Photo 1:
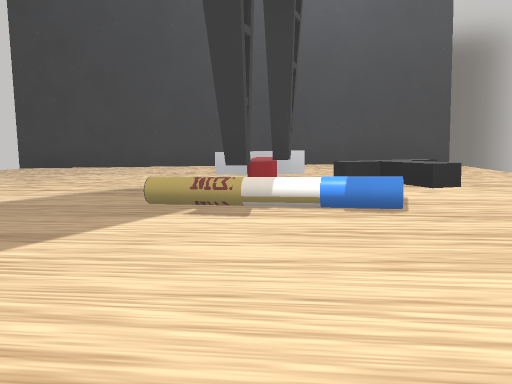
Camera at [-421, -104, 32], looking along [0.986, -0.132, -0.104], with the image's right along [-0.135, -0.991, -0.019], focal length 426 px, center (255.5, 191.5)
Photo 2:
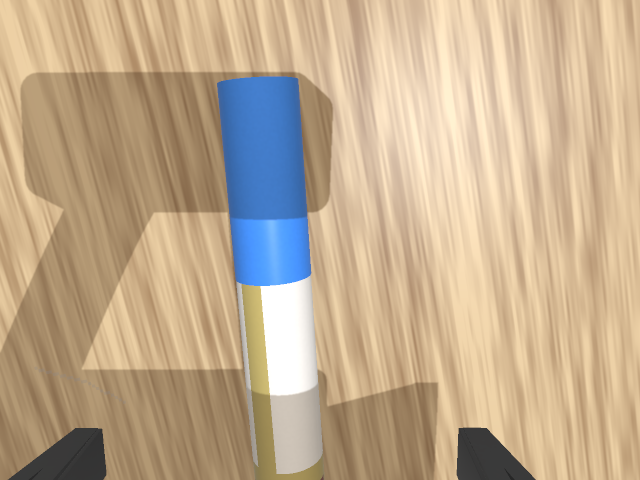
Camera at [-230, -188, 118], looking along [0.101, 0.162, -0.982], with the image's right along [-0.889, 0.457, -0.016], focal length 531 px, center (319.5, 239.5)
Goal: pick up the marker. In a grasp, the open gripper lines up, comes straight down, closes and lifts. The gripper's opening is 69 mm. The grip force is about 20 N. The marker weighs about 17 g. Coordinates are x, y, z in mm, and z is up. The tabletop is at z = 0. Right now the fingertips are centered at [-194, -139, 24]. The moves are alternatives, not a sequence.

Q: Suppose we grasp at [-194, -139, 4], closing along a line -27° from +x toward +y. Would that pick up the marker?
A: Yes.

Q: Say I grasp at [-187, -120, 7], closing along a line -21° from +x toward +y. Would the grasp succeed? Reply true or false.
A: true

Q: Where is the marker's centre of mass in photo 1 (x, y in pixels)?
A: [266, 191]

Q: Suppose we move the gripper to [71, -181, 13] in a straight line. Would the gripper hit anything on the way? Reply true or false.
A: true

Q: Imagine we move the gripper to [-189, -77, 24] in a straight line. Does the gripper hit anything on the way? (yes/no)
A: no

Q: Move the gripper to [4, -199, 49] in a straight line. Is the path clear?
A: Yes

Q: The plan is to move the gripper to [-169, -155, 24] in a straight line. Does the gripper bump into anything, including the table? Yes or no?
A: No

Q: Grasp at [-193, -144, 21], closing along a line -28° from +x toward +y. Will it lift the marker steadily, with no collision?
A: No

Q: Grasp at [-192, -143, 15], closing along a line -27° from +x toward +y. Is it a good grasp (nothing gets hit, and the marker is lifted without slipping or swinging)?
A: No
